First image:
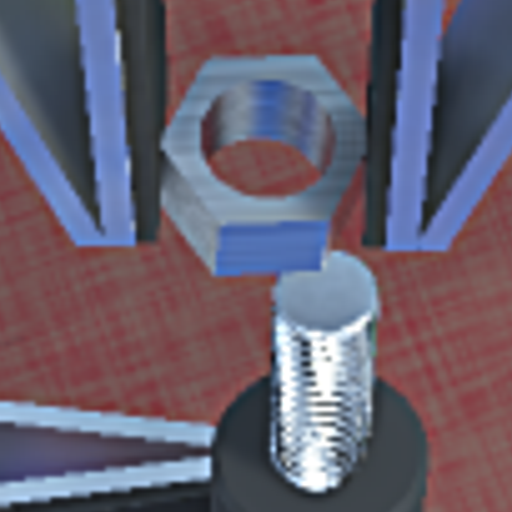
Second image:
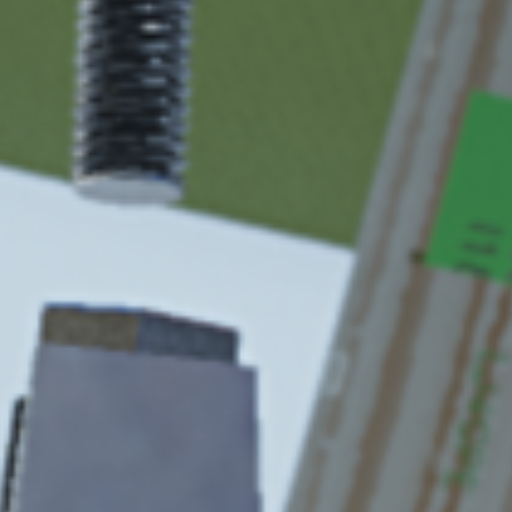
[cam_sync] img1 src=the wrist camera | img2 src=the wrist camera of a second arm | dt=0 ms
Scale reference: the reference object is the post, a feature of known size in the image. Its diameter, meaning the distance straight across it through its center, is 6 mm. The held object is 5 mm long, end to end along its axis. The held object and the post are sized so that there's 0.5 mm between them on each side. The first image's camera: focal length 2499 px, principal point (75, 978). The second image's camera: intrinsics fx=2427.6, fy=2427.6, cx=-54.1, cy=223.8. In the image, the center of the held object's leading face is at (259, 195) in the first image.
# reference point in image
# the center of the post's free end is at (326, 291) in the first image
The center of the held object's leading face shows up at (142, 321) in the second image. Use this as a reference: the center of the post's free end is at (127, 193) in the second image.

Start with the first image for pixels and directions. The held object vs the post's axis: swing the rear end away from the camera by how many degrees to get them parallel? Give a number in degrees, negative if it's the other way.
5
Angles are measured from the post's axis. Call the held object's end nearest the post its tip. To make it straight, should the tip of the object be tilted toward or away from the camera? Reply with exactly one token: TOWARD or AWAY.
TOWARD
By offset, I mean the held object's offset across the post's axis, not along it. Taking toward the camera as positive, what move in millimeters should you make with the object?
0.8 mm
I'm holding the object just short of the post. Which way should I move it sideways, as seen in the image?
Right.
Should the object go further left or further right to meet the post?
right
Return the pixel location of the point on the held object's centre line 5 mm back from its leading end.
(267, 139)
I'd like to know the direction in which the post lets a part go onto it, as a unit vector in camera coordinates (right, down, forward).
[0.07, 0.35, 0.93]
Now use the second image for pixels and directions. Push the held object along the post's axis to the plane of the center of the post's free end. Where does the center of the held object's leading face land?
(149, 176)
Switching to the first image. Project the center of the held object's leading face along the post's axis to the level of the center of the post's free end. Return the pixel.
(259, 279)
